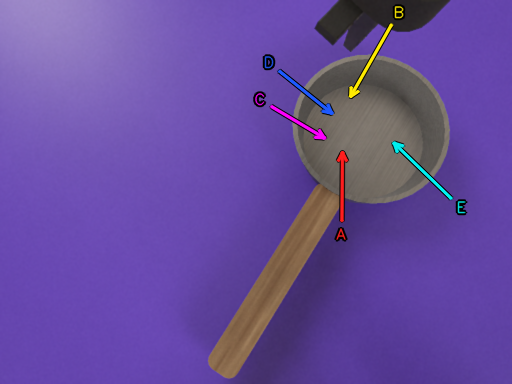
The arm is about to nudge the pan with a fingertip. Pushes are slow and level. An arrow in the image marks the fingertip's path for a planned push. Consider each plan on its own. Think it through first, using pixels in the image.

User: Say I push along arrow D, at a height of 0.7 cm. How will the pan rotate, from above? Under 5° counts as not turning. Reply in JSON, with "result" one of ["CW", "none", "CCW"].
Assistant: Center of mass: [354, 153]
Path: [279, 71] to [331, 113]
Looking along the push, its line passes 1.6 cm left of the center of mass.
Pushing on the left turns it clockwise.
Answer: {"result": "CW"}

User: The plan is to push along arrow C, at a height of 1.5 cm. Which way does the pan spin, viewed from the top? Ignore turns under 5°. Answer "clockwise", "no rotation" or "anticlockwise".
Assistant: Center of mass: [354, 153]
Path: [271, 106] to [324, 137]
Looking along the push, its line passes 0.2 cm right of the center of mass.
That leaves almost no lever to turn it.
Answer: no rotation
